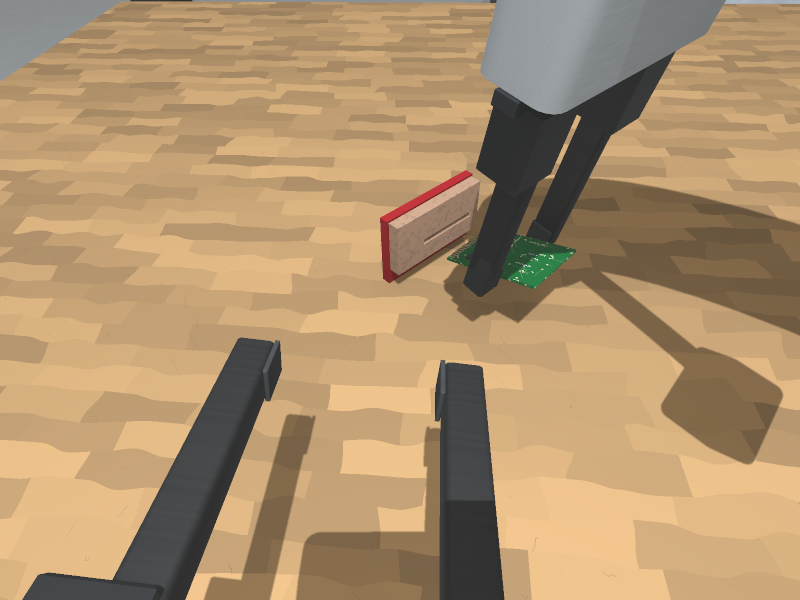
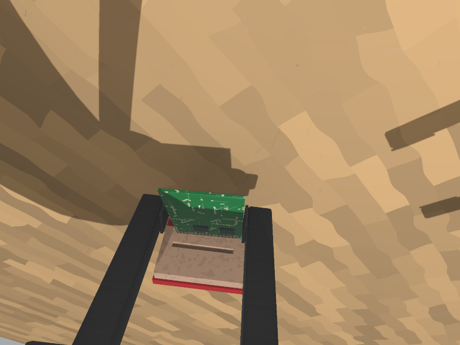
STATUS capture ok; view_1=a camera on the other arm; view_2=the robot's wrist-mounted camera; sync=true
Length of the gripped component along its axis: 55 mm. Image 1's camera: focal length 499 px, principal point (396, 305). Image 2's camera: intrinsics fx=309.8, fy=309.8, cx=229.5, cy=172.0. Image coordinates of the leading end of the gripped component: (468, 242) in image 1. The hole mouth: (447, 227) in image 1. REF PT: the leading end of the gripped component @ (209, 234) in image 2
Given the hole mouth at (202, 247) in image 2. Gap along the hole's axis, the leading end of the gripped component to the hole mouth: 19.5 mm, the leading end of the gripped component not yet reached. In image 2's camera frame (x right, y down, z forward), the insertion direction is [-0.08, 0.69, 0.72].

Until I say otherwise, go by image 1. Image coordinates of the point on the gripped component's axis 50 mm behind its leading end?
(547, 266)
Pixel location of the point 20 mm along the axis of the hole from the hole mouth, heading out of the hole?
(473, 243)
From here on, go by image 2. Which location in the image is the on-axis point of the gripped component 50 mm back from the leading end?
(202, 197)
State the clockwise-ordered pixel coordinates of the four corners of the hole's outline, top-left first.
(172, 242), (232, 249), (232, 253), (171, 245)
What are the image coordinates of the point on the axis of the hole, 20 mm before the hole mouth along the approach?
(202, 230)
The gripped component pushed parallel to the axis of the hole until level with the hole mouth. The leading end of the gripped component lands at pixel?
(208, 251)
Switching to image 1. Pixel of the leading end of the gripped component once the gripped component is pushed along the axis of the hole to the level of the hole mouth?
(443, 227)
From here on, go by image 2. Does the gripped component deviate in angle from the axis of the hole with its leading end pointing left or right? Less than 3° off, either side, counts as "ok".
right
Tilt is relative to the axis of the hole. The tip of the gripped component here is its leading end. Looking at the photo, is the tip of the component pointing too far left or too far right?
It's pointing too far right.
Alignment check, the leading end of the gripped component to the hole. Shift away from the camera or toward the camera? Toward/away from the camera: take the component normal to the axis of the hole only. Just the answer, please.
away
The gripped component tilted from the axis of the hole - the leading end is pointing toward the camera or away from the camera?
away
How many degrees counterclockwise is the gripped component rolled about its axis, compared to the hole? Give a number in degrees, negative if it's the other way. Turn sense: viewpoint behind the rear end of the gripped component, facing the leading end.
0
